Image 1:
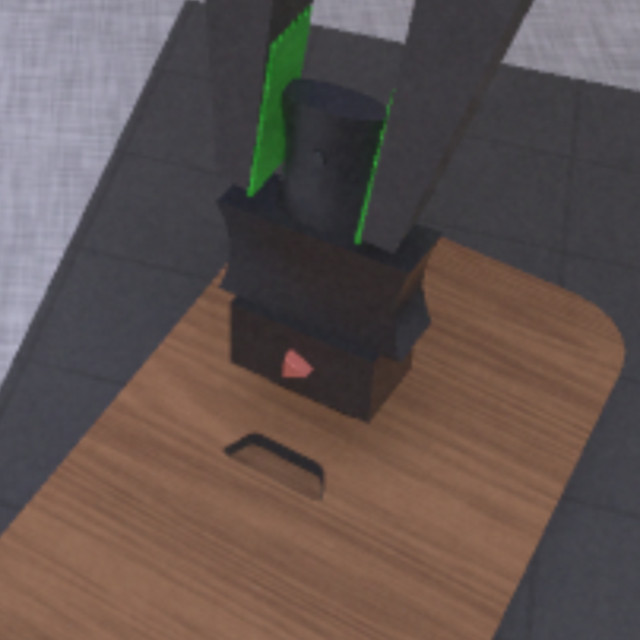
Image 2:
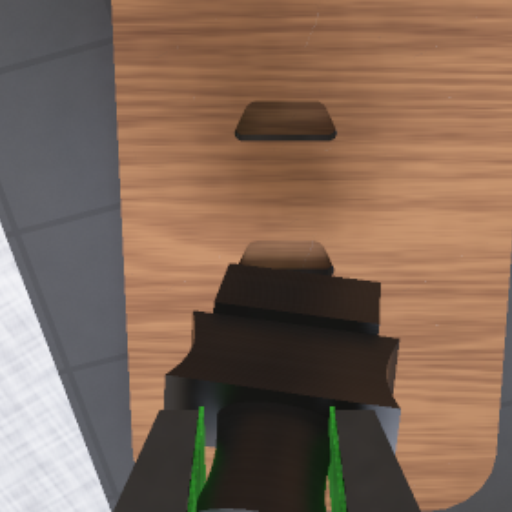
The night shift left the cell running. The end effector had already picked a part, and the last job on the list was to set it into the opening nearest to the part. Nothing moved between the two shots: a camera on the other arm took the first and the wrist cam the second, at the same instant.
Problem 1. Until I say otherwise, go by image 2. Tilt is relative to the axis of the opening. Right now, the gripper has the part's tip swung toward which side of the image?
Right

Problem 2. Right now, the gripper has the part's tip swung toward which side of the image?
Right

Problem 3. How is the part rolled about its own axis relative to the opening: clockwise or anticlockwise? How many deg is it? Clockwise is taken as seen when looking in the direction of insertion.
clockwise, 4°

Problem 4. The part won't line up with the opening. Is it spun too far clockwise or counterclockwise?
It's spun 4° too far clockwise.

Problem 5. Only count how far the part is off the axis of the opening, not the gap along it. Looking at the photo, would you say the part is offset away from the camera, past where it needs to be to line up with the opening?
No
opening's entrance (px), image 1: (279, 463)
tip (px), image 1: (318, 389)
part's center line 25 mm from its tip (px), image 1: (322, 301)
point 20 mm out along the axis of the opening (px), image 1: (292, 406)
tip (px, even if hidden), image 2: (304, 294)
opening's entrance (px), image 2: (285, 259)
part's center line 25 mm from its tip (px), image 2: (291, 356)
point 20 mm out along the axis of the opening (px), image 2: (287, 299)
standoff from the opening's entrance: 24 mm
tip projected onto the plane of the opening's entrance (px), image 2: (299, 245)
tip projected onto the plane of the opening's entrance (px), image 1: (301, 459)

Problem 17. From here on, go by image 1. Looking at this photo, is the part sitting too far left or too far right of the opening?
It's sitting too far right.

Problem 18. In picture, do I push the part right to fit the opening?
No
